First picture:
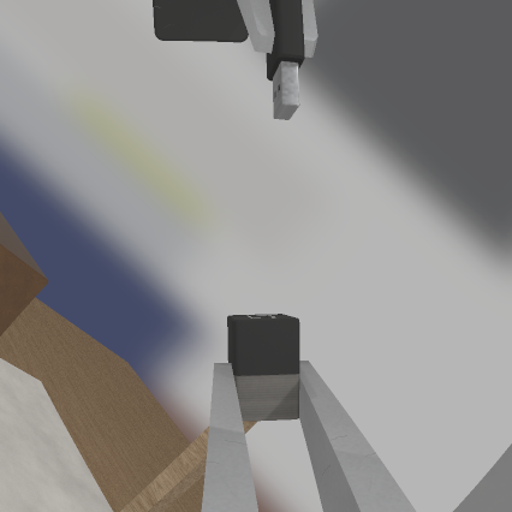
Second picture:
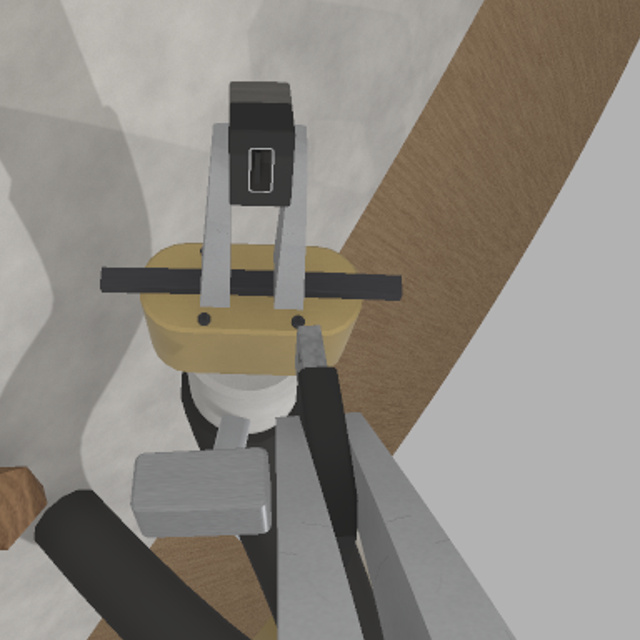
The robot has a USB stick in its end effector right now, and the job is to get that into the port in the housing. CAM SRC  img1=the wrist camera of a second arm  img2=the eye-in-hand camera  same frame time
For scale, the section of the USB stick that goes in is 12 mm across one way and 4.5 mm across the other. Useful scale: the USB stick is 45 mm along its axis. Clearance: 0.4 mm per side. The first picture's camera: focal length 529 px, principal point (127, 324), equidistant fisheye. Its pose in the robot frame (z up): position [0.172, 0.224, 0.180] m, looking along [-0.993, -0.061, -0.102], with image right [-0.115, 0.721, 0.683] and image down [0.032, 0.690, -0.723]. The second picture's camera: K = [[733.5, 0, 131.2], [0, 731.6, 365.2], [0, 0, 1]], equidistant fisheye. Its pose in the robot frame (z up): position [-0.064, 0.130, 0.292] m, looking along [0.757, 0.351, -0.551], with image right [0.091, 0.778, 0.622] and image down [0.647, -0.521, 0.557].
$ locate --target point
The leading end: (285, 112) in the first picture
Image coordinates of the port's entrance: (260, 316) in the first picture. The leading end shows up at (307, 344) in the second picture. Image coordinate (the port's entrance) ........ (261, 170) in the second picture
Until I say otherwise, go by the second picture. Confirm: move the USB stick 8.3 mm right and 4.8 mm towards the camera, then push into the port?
Not yet. That move goes the wrong way. Swing the USB stick's rear end 5 degrees left, pivoting on its leading end. Twist it 2 degrees clockwise, as seen from its rear end. Move the USB stick 8.3 mm left and 4.8 mm towards the camera. Then push it straight in.
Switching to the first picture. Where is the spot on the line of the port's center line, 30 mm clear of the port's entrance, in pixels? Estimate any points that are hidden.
(256, 198)
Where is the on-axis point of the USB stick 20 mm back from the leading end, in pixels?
(284, 43)
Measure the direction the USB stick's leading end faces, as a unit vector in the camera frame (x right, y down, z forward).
[-0.05, 1.00, 0.08]
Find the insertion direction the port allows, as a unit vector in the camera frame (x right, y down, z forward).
[0.03, 1.00, 0.06]
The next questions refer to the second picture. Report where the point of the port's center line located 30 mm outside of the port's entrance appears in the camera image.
(263, 253)
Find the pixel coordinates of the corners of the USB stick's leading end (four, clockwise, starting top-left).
(297, 325), (320, 324), (316, 362), (294, 364)
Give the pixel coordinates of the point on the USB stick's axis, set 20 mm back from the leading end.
(319, 429)
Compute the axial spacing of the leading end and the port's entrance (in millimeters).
51.6
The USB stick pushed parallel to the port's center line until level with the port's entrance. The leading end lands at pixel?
(295, 184)
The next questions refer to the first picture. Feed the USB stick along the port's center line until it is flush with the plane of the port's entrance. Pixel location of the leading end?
(297, 316)
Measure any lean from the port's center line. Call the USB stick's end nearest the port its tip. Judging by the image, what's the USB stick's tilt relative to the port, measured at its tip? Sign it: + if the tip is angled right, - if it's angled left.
-5°
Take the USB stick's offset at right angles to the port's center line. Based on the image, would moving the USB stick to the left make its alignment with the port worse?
No
